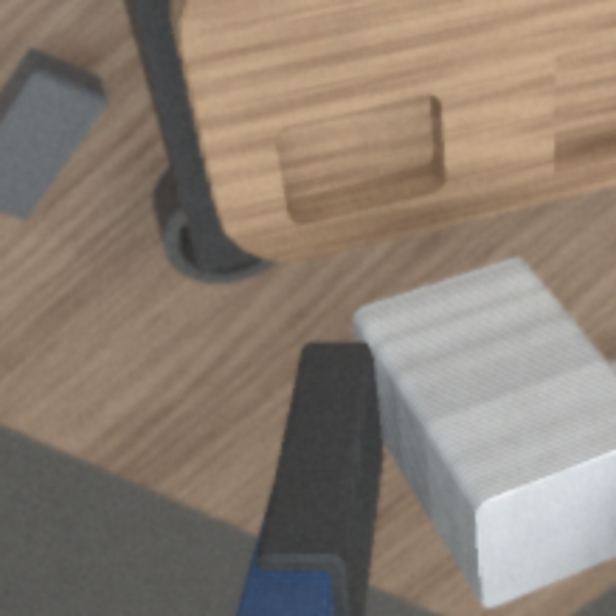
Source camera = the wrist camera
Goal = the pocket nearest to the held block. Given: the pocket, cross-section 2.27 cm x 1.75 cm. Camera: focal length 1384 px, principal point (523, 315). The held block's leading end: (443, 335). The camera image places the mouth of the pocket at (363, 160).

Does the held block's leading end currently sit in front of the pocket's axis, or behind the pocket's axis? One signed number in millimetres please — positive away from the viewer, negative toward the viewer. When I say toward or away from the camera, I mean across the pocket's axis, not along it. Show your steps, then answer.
Leading end at (443, 335), pocket at (363, 160)
Gap along the axis ≈ 37.8 mm
Pushed straight in, it lands at (358, 139)
Its miss has a component of 21.7 px toward the viewer
Scale that way ≈ 5.68 px/mm
Offset = 21.7 / 5.68 = 3.8 mm
Answer: -3.8
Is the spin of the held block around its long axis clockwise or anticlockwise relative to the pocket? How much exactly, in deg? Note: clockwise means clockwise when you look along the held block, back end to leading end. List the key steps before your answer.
Across its leading end, its midline runs from (356, 364) to (526, 307)
Matched to the pocket, that would run from (357, 366) to (525, 304)
So it's rolled about 2° clockwise
Answer: clockwise, 2°
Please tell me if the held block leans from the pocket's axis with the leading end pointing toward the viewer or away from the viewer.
away
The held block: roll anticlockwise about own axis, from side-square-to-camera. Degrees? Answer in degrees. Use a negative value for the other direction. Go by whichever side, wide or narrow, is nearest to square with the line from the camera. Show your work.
Across its leading end, its midline runs from (356, 364) to (526, 307)
Square to the camera, that would run from (367, 388) to (519, 281)
So it's rolled about 23° clockwise
Answer: -23
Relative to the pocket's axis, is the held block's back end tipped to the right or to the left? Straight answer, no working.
right
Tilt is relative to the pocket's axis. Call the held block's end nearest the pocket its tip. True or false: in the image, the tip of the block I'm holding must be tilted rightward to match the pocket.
True
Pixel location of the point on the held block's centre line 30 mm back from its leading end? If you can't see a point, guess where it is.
(565, 507)
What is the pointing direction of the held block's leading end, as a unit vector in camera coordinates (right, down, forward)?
[-0.45, -0.57, 0.68]
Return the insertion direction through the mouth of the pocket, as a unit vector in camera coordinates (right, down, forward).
[-0.34, -0.68, 0.65]
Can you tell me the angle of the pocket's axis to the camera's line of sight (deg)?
41°
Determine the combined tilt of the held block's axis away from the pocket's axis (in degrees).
9°
